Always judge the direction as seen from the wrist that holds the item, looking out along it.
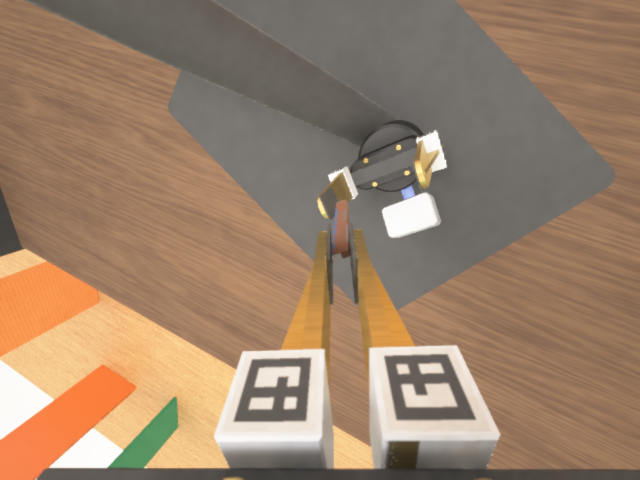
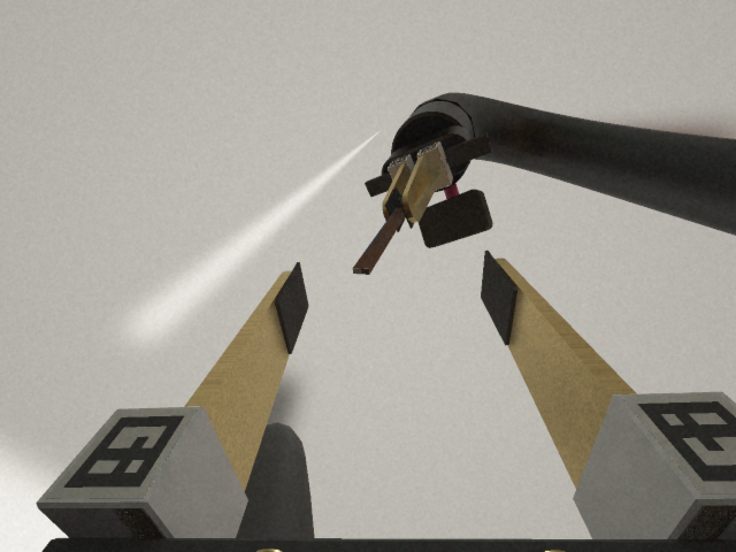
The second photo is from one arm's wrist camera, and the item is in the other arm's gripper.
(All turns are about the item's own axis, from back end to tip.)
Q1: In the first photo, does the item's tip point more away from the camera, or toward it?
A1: away
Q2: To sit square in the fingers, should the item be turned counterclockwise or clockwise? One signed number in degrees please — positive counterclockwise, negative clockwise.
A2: -19
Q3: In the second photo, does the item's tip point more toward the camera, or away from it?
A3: toward
